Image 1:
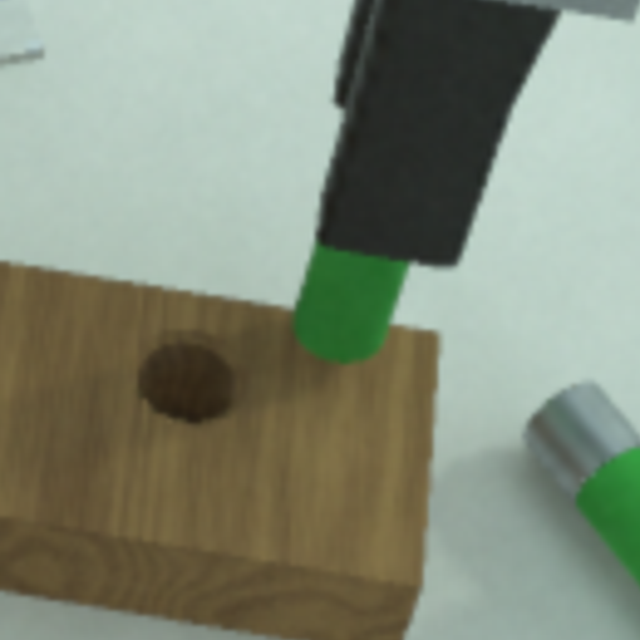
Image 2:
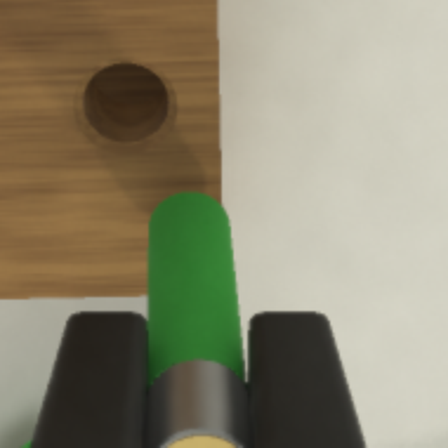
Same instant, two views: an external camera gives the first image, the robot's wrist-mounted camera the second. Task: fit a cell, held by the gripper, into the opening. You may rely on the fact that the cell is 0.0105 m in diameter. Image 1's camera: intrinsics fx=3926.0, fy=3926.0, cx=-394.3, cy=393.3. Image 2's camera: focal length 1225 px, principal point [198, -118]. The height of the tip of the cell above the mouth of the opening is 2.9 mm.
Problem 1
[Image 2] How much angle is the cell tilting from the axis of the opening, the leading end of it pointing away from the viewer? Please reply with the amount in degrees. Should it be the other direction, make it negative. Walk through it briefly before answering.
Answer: If it were straight, the cell would be seen about 30° from end-on
It's seen about 31° from end-on
Its rear end leans 31 - 30 = 1° away from the viewer, so its leading end points toward the viewer
So: -1
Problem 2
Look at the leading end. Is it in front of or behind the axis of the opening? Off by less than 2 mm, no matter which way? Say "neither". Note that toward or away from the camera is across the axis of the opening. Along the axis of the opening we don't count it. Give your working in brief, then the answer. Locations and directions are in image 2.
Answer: Image 2: leading end at [189, 226], opening at [125, 106]
Image 1: leading end at [338, 328], opening at [188, 376]
Let g be the gap along the axis, d the offset away from image 2's camera, and s the offset to the right in image 2
s ≈ 9.2 mm
In image 2 it looks 14.0 mm out along the axis: 0.42 g + 0.91 d - 0.06 s = 14.0
In image 1 it looks 9.0 mm out along the axis: 0.62 g + 0.79 s = 9.0
Solving: g = 2.8 mm, d = 14.7 mm
So: Behind
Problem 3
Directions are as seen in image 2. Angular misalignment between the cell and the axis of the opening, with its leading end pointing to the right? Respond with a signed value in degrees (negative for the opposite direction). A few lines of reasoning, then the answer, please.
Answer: Leading end at [189, 226]
30 mm back along its center line: [196, 380]
If it were straight, that would be at [187, 375]
The difference has a component of 9.3 px to the right
At about 9.58 px/mm, that's 9.3 / 9.58 = 1.0 mm
Its rear end leans asin(1.0 / 30) = 2° that way, so its leading end points to the left
So: -2
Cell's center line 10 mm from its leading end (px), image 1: [356, 270]
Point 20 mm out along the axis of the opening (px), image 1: [216, 263]
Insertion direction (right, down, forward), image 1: [-0.03, 0.60, 0.80]
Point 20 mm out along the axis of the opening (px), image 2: [115, 182]
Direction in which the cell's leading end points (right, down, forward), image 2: [-0.03, -0.26, 0.96]
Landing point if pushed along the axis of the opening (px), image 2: [189, 215]
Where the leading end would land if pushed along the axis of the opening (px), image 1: [333, 344]
